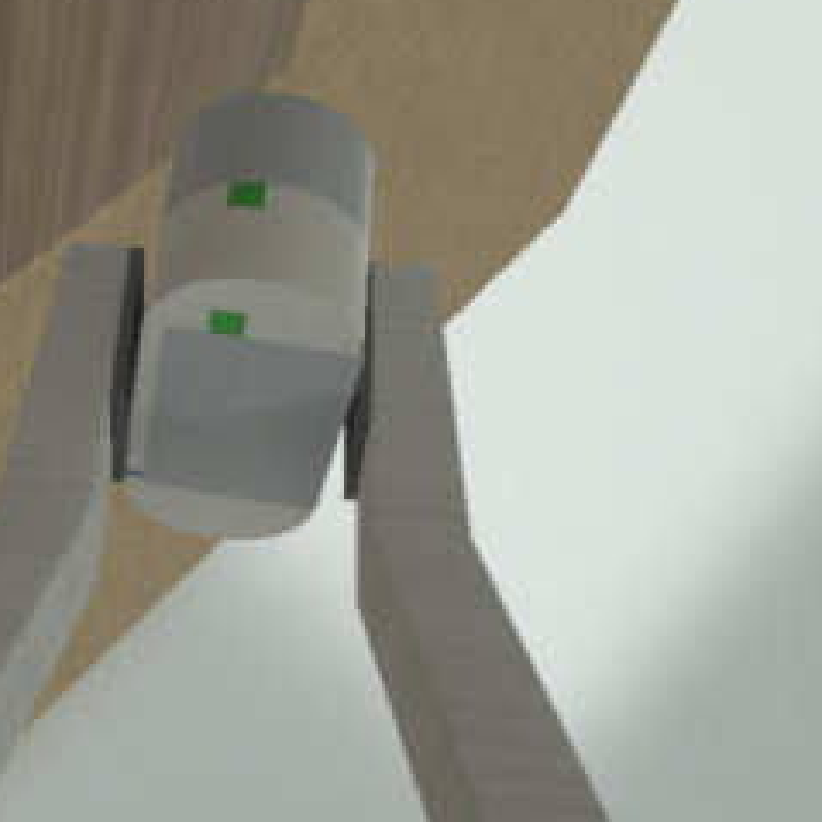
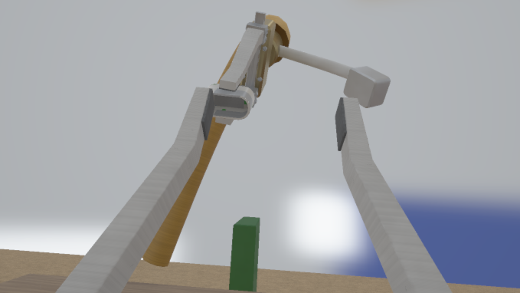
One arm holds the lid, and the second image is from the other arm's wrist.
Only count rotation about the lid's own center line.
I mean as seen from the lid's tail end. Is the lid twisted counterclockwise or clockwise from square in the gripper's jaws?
clockwise

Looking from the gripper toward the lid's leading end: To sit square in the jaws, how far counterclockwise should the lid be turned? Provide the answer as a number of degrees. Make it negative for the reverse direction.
5

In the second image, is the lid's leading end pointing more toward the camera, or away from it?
toward
